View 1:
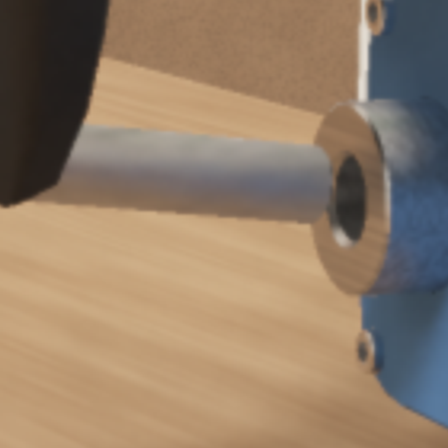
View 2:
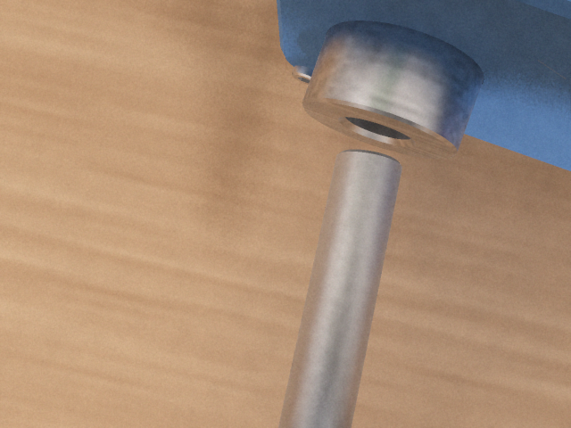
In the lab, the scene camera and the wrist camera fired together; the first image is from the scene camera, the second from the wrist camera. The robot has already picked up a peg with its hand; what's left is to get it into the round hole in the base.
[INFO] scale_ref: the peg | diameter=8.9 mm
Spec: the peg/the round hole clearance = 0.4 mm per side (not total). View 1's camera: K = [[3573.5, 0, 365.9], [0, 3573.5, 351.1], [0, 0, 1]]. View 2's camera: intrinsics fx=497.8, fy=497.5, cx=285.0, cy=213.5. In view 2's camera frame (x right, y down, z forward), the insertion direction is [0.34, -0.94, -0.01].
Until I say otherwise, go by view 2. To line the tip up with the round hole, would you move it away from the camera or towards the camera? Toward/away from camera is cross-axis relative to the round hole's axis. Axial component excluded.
away

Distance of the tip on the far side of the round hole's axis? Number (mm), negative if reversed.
-1.8

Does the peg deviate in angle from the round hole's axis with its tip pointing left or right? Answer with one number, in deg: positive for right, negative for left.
-8

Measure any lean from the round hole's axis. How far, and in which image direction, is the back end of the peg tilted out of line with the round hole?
8° to the right

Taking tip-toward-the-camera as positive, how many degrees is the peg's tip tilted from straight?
-7 degrees

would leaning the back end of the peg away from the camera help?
yes

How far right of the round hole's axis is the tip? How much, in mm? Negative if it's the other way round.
0.4
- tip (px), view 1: (314, 184)
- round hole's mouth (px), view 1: (346, 199)
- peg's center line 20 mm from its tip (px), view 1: (159, 171)
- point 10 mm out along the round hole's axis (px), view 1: (264, 203)
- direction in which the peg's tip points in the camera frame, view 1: [0.84, 0.05, 0.55]
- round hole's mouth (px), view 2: (376, 132)
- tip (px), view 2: (369, 159)
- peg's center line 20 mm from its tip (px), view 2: (339, 306)
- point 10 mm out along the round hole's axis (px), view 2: (351, 200)
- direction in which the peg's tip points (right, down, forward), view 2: [0.22, -0.97, 0.12]
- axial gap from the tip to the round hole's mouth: 4.0 mm
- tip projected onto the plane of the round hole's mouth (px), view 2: (379, 130)
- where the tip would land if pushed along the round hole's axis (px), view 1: (347, 183)

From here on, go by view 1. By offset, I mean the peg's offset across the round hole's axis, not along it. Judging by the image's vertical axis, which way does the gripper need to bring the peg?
Down
